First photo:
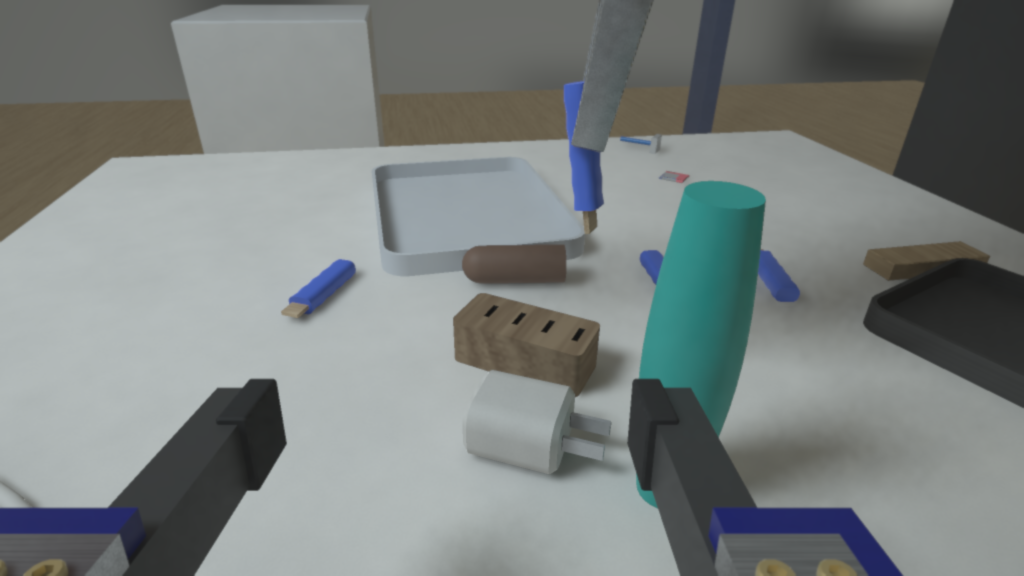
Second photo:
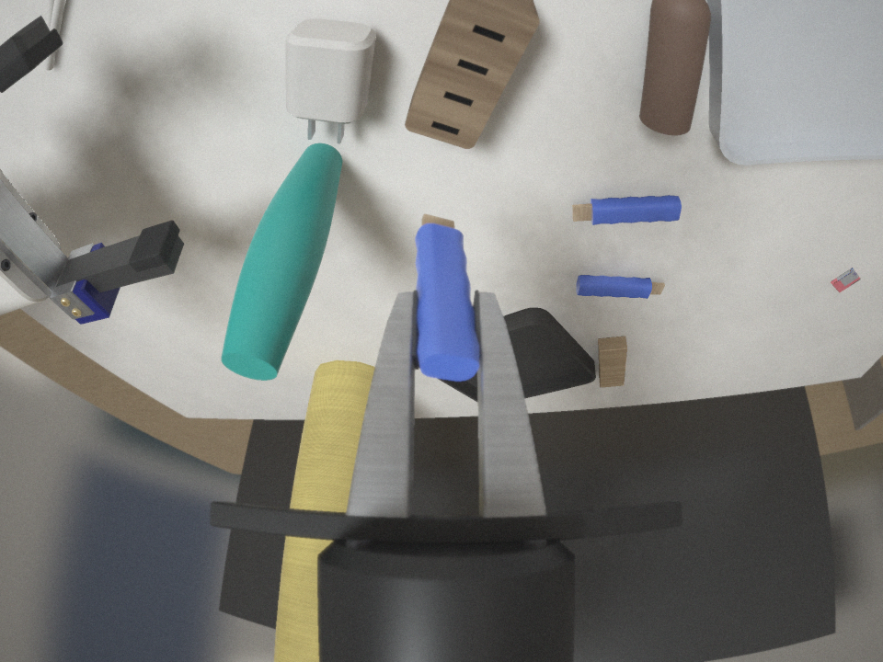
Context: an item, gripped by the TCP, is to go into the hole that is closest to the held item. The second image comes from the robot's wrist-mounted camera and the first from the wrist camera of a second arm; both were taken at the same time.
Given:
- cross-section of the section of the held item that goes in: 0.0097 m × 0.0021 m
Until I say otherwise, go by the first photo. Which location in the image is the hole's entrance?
(578, 334)

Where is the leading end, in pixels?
(591, 230)

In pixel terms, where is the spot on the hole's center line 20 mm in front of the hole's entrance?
(581, 294)

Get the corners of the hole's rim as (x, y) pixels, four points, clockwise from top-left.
(579, 327), (585, 329), (577, 341), (570, 340)

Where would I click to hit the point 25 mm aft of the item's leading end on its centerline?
(586, 166)

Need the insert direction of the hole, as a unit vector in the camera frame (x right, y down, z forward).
[-0.01, 0.87, 0.50]

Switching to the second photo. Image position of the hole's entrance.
(445, 128)

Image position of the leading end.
(437, 219)

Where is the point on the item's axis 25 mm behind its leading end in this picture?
(442, 275)

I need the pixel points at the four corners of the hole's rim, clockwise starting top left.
(433, 120), (459, 129), (457, 135), (430, 126)

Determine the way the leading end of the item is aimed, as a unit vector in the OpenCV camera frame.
[-0.06, -0.77, 0.63]

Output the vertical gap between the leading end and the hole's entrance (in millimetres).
48 mm

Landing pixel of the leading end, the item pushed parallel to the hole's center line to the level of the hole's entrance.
(448, 131)

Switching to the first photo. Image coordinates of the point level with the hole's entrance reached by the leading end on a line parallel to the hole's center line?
(582, 333)

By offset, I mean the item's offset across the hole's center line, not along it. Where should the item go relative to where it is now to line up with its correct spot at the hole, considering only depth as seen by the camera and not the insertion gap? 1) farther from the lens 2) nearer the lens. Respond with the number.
2

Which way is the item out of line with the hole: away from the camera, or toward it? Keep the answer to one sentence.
It is out of line away from the camera.

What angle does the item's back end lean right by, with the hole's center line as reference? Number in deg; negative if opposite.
-9.2

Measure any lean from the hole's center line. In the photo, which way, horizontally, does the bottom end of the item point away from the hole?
Right

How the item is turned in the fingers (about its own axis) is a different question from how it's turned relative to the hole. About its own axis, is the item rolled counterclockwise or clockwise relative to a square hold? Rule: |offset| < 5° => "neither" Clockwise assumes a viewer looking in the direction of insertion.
clockwise

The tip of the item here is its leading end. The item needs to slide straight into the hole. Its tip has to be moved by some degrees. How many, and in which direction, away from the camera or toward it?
7.3 degrees, away from the camera.

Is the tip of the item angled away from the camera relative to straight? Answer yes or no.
no

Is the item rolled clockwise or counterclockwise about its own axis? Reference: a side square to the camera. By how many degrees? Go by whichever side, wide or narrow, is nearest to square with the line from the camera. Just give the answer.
clockwise, 20.6°

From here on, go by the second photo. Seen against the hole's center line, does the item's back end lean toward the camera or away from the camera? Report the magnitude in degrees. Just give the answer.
toward, 9.7°
